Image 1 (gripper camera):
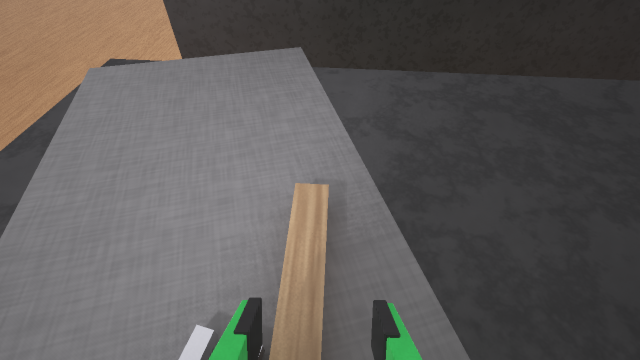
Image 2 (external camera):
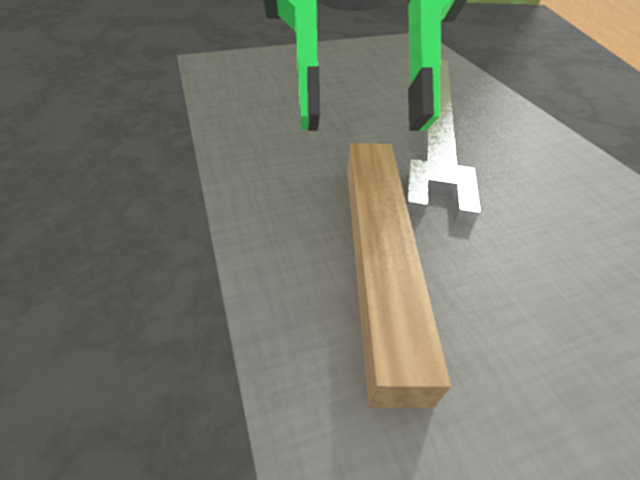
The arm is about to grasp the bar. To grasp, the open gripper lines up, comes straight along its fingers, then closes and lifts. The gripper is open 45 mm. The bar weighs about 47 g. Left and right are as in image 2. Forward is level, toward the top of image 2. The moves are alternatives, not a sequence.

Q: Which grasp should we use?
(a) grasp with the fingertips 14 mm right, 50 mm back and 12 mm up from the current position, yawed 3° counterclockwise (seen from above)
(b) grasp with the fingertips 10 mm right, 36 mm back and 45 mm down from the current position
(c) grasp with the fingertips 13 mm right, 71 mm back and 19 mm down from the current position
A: (b)

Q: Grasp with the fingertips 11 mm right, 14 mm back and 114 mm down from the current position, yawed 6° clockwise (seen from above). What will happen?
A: A finger hits the table on the way in.
